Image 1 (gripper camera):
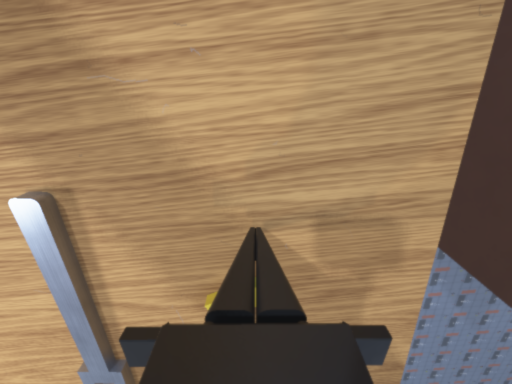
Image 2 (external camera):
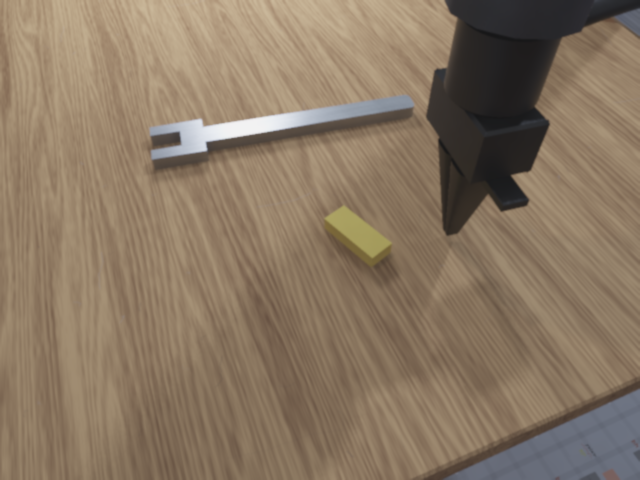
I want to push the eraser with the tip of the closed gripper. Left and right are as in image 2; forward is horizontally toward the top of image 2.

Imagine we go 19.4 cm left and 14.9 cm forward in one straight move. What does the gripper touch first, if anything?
The wrench
